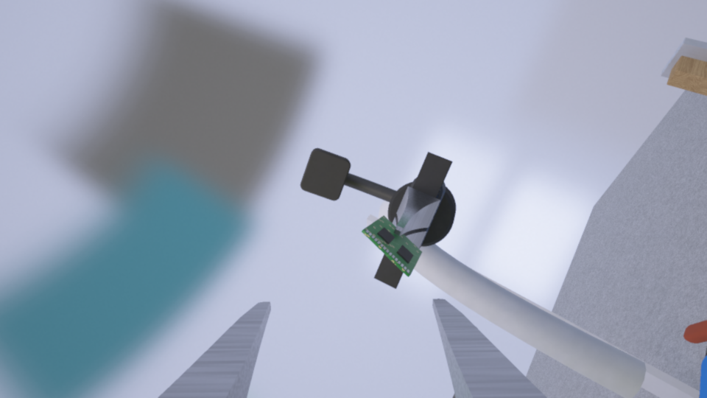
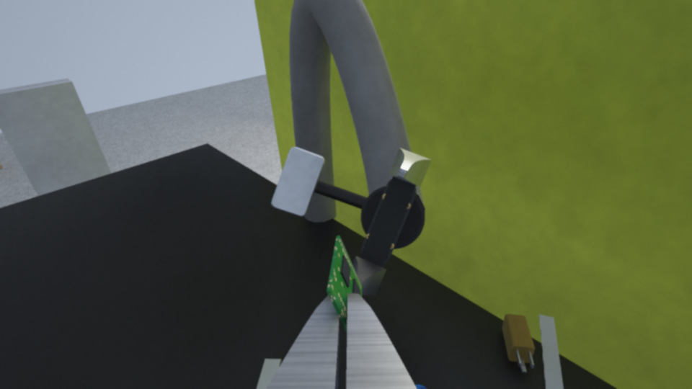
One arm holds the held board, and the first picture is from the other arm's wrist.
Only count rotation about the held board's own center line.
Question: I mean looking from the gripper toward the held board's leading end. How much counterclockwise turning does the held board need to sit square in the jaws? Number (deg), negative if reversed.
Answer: -19.8
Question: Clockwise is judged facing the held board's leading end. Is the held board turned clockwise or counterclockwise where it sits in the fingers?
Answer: clockwise
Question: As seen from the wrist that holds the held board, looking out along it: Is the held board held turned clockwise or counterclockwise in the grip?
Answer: counterclockwise
